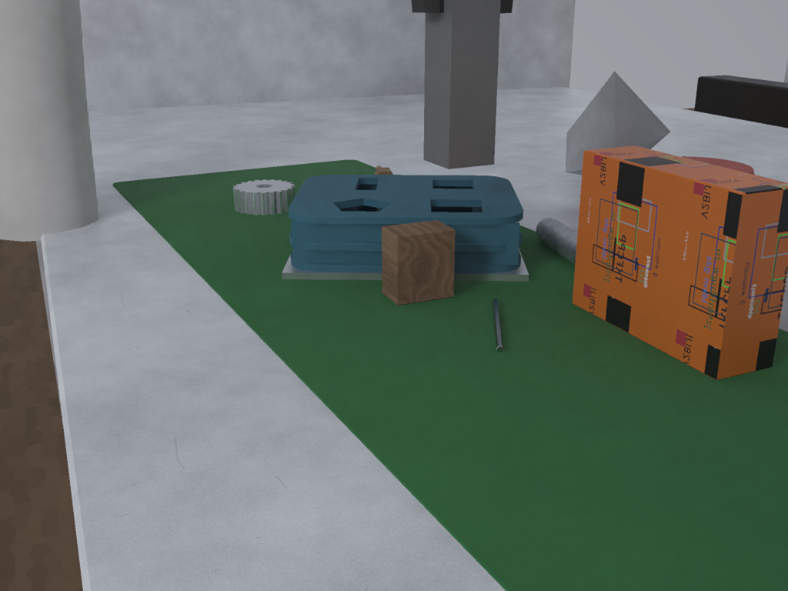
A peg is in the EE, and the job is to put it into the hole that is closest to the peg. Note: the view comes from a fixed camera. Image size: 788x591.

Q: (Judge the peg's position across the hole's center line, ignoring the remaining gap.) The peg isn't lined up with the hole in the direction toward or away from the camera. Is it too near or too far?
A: Too near

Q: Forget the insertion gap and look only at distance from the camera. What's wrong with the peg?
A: Too close to the camera.
